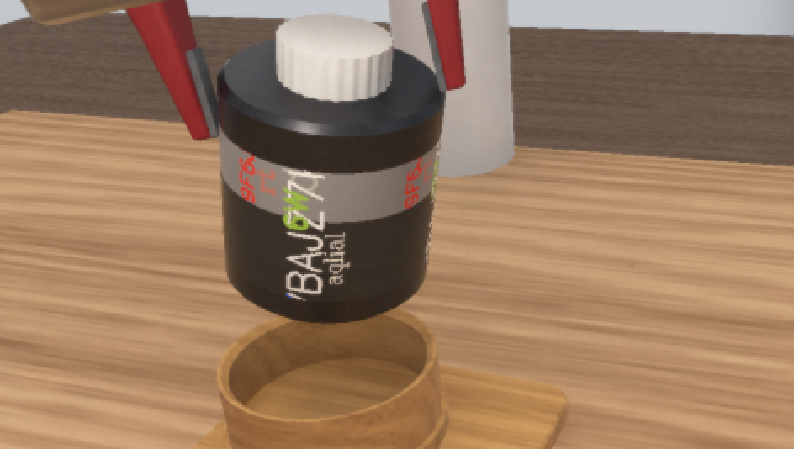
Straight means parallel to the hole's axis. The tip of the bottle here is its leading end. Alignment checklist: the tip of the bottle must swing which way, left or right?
right

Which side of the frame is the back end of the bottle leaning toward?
Right

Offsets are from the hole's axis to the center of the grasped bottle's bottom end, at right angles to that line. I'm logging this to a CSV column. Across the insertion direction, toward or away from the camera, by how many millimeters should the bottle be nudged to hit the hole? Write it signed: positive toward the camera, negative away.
4.4

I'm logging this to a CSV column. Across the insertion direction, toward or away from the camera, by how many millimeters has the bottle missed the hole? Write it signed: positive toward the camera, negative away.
-4.4

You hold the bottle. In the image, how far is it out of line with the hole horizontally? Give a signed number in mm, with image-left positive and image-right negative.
-3.9 mm

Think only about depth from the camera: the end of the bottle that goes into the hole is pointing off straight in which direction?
Away from the camera
